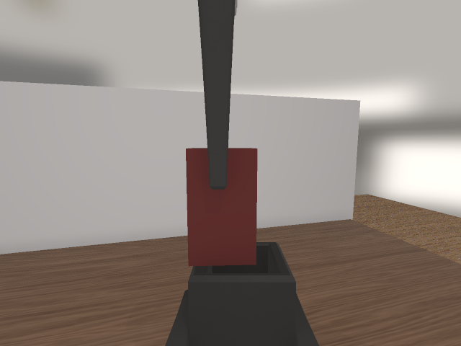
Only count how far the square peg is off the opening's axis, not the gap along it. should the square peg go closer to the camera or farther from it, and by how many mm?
closer to the camera, 5.5 mm
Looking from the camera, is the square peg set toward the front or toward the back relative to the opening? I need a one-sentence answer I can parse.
It is set toward the back.
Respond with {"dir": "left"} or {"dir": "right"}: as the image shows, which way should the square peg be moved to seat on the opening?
{"dir": "right"}
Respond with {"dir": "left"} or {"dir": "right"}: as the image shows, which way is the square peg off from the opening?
{"dir": "left"}
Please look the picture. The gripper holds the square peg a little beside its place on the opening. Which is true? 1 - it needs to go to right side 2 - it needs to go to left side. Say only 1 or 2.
1
